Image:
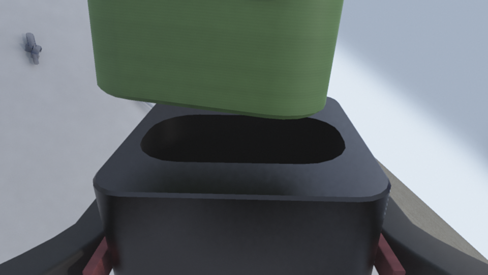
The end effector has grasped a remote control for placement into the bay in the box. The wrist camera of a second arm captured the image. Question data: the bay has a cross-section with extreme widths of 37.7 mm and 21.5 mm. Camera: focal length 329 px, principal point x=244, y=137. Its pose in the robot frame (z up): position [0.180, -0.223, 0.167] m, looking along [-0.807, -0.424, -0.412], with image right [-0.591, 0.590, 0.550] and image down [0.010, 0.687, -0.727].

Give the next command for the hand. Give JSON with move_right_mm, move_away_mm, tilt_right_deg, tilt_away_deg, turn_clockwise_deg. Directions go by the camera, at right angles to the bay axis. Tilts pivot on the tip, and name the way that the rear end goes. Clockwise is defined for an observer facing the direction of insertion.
{"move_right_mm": 5.0, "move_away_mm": 4.7, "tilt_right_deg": -4, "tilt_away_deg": -1, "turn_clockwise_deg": -9}
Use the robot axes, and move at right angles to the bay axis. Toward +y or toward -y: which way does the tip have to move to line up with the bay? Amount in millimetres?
0.5 mm -y
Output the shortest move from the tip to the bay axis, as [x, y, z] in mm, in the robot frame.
[-6.5, -0.5, 2.3]
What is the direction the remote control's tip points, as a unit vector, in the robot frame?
[-0.28, 0.41, -0.87]
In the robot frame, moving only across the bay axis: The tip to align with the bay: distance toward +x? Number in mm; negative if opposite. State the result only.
-6.5
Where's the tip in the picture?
x=213, y=91
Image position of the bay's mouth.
x=242, y=135
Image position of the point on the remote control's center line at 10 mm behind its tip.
x=215, y=27
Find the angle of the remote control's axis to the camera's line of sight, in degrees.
74
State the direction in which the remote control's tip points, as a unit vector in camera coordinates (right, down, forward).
[-0.07, 0.91, 0.41]
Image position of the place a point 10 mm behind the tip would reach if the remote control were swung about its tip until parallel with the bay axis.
x=210, y=27
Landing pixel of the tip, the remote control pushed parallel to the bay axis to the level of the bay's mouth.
x=215, y=147
